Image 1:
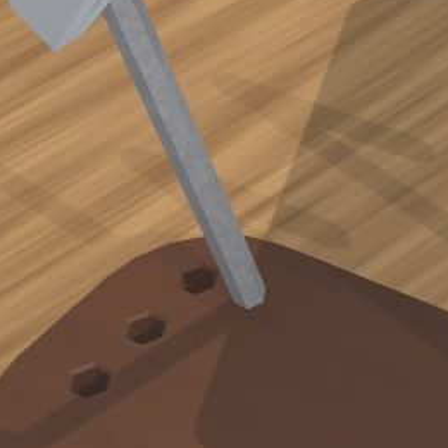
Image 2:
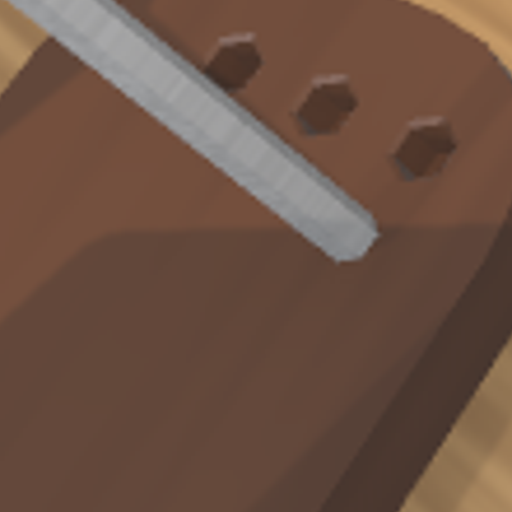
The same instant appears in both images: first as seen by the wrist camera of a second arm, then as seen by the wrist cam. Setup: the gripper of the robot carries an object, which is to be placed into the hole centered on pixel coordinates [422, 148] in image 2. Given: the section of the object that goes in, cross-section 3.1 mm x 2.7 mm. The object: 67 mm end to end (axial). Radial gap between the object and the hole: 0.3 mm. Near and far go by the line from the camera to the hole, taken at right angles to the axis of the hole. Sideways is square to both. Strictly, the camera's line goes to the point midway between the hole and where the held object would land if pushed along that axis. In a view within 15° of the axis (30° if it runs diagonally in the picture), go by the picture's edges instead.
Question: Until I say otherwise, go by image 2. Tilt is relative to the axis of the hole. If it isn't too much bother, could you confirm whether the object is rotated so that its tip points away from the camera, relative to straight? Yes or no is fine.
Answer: No

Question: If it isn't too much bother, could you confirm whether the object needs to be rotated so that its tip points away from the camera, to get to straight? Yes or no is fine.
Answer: Yes

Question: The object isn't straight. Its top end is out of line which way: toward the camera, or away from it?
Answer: away

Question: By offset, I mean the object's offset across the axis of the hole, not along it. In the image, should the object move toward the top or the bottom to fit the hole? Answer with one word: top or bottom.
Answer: top

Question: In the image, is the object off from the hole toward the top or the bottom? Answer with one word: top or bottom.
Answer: bottom

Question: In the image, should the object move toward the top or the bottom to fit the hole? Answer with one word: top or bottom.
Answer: top
